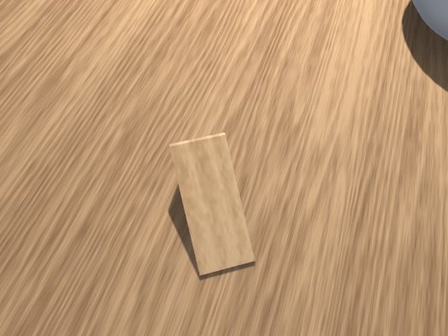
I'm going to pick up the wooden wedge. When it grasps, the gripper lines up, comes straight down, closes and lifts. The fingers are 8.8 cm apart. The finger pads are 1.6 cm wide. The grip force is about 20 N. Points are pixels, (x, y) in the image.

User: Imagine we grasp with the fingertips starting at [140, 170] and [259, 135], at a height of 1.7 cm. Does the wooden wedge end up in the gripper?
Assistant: Yes
